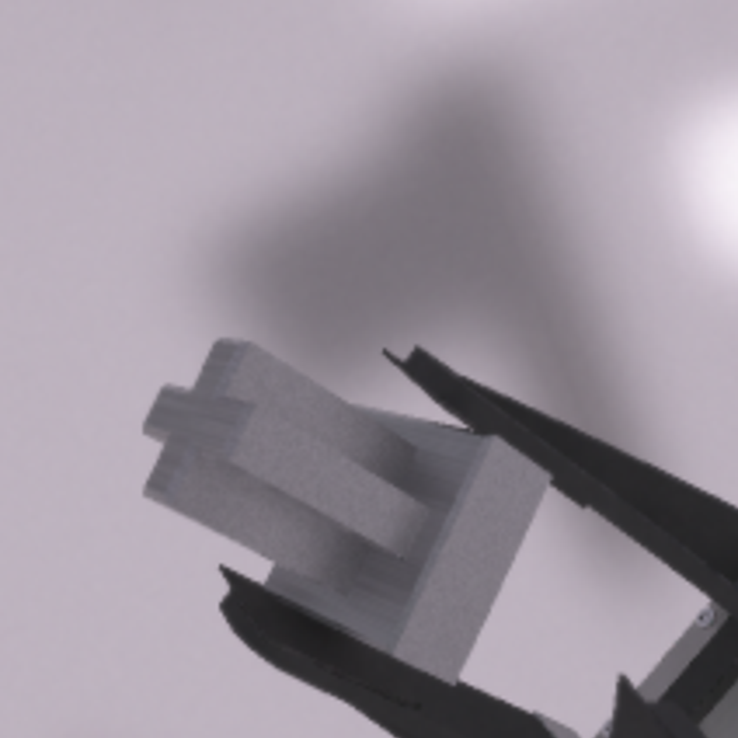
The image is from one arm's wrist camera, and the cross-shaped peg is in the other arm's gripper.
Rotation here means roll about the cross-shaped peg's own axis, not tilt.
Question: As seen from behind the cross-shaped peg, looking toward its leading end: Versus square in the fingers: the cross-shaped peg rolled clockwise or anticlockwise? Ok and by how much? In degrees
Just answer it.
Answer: 20° clockwise

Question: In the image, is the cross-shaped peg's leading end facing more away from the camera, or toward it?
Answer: Toward
